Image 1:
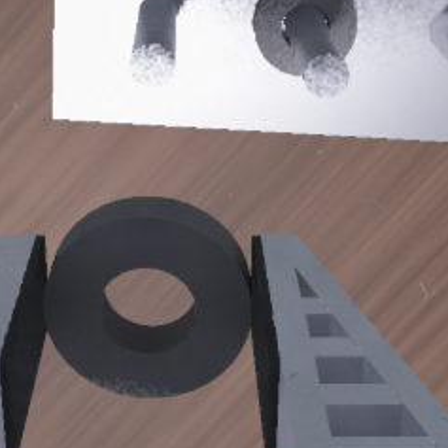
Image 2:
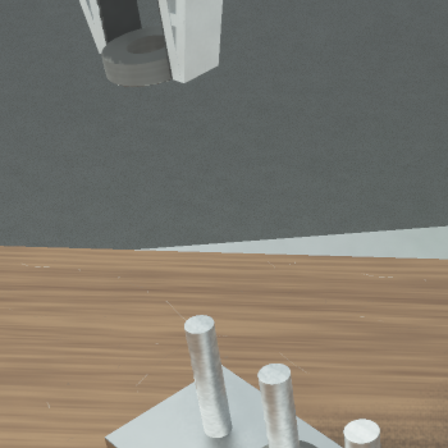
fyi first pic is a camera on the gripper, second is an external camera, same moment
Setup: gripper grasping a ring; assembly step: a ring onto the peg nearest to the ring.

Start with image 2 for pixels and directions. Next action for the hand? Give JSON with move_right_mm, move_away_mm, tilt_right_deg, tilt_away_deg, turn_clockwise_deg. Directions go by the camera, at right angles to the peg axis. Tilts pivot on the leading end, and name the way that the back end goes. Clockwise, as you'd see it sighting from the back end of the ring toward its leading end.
{"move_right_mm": -0.3, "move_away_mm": 2.5, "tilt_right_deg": 1, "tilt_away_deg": -2, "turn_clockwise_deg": 0}
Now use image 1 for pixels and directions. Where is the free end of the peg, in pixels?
(152, 65)
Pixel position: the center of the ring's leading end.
(150, 285)
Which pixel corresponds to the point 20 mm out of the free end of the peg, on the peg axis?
(149, 99)
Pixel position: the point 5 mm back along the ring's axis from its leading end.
(147, 307)
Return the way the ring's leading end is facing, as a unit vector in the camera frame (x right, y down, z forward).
[0.04, -0.38, 0.92]
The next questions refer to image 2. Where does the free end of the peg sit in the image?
(199, 324)
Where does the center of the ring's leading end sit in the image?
(152, 66)
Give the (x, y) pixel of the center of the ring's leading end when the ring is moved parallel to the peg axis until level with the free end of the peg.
(200, 328)
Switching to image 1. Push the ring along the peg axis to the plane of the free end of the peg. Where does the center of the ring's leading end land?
(163, 71)
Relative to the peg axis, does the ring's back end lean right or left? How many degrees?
2.1° left
